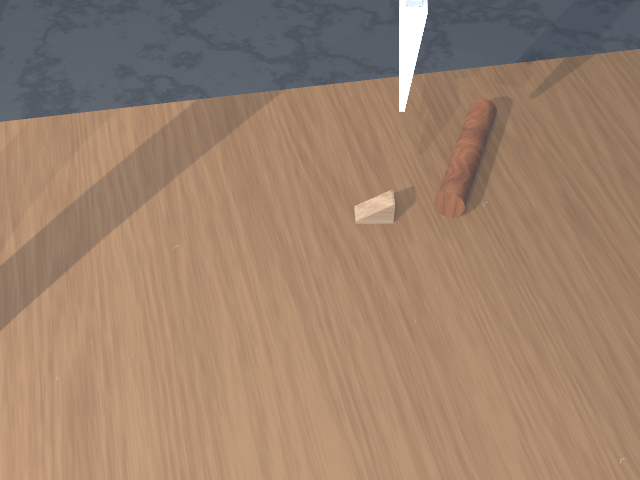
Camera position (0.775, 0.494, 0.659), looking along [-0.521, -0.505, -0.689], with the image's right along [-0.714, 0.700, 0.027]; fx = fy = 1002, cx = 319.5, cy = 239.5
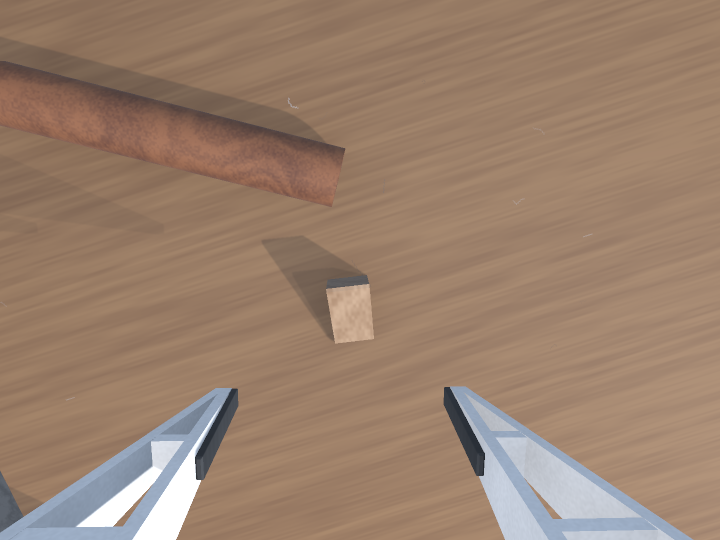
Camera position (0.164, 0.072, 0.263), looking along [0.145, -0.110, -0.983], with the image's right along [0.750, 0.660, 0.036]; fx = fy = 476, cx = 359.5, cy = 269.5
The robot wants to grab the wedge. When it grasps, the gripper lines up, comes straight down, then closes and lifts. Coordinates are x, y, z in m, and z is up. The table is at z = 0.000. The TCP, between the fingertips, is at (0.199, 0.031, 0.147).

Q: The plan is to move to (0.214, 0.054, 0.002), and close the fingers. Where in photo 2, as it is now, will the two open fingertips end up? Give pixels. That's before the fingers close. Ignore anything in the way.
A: (342, 269) and (436, 269)

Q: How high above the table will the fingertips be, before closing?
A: 0.002 m

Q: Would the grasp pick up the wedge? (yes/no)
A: no

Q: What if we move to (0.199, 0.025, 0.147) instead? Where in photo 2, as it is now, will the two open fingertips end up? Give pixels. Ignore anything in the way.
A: (225, 411) and (429, 409)

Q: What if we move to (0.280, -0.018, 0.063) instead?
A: (347, 496) and (460, 495)

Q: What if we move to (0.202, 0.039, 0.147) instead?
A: (267, 381) and (472, 379)

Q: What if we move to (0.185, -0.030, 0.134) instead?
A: (78, 494) and (259, 492)

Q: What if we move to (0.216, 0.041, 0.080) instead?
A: (324, 330) and (456, 329)

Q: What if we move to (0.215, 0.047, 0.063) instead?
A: (332, 307) and (453, 307)

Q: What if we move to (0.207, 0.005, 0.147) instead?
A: (199, 483) and (398, 480)
